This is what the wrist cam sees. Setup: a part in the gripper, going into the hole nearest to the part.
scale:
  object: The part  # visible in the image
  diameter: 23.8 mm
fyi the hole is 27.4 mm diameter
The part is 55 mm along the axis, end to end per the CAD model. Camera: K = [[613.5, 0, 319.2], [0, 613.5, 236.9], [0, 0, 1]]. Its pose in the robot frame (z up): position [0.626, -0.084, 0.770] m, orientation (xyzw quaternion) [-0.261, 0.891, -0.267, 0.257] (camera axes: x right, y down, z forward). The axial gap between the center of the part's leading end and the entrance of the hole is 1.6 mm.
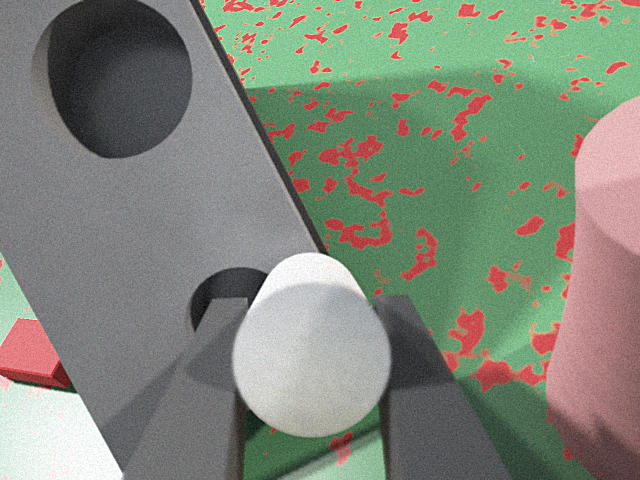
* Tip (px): x=310, y=302
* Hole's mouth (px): x=241, y=322
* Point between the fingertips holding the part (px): x=310, y=314
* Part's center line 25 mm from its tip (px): x=310, y=321
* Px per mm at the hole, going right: 4.1
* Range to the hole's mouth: 15.2 cm
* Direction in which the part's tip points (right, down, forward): [-0.02, -0.05, 1.00]
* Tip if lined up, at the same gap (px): x=240, y=324
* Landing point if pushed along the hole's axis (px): x=310, y=301
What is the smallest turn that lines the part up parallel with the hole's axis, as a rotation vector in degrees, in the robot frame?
[0, 0, 0]
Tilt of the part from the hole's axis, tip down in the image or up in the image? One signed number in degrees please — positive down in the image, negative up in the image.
0
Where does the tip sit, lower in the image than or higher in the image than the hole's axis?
Higher
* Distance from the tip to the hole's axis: 1.8 cm
